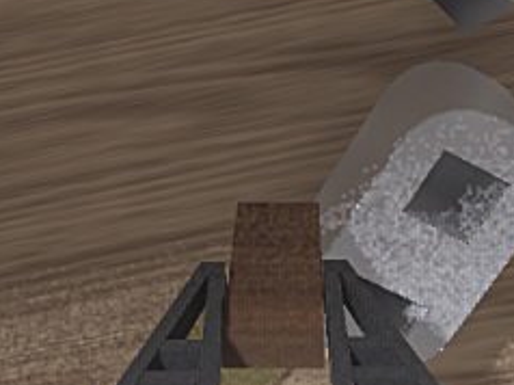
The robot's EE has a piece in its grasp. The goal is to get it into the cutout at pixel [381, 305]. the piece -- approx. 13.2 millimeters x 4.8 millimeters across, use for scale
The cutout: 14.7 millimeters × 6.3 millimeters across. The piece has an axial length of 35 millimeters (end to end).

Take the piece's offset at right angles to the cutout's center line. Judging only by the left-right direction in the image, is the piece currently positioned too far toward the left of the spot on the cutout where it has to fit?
Yes

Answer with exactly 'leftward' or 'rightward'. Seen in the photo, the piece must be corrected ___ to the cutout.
rightward

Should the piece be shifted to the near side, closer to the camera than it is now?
No

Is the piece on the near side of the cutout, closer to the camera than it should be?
Yes

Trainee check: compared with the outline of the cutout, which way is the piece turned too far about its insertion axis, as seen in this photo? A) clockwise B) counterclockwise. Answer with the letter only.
B

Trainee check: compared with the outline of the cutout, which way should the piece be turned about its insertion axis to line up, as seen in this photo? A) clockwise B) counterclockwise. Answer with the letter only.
A

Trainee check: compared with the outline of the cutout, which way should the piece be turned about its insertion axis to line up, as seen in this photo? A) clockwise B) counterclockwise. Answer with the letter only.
A
